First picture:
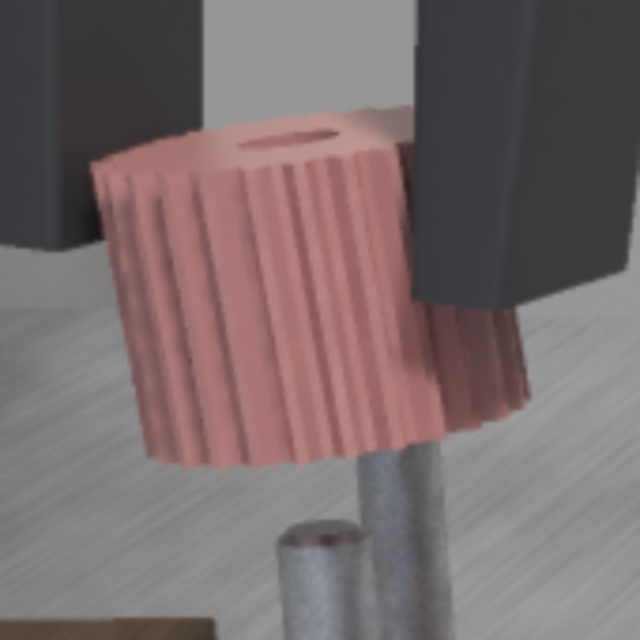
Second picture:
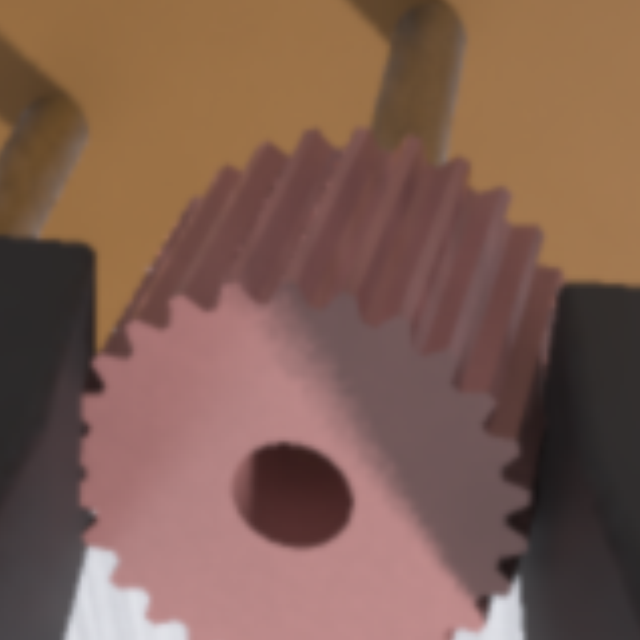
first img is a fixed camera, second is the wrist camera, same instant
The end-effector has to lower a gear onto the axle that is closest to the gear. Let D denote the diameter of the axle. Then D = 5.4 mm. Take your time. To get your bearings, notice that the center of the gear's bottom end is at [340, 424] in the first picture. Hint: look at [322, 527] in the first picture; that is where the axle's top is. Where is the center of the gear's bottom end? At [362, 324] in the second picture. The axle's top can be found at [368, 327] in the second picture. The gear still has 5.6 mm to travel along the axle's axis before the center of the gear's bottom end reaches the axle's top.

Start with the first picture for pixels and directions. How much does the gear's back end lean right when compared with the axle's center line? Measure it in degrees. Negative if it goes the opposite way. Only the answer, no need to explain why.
-6
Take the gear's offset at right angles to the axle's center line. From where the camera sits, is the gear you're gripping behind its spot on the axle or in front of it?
Behind
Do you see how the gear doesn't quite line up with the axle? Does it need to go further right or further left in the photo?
It needs to go further left.
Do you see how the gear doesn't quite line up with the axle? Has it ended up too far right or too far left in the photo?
It's ended up too far right.
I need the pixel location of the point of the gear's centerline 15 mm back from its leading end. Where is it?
[294, 174]
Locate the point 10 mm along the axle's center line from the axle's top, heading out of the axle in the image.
[309, 361]
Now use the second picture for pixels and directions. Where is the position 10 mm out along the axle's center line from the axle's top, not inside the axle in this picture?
[350, 415]
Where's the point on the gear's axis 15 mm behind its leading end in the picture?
[301, 473]
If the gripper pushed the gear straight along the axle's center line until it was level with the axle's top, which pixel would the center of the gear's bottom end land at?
[372, 277]
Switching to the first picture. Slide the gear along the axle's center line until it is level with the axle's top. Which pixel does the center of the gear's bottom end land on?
[347, 516]
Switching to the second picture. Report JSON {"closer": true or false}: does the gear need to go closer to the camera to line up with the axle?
{"closer": false}
